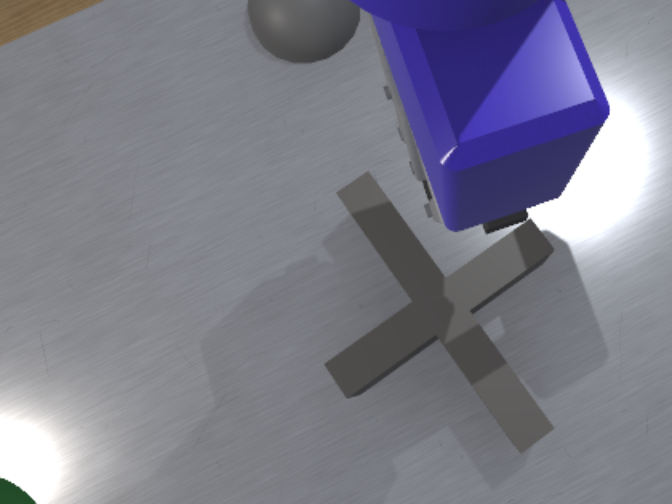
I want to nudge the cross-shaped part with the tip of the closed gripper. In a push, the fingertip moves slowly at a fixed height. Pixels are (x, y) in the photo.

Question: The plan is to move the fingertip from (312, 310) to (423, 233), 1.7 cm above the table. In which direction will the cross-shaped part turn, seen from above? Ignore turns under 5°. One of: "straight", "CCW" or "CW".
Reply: CW
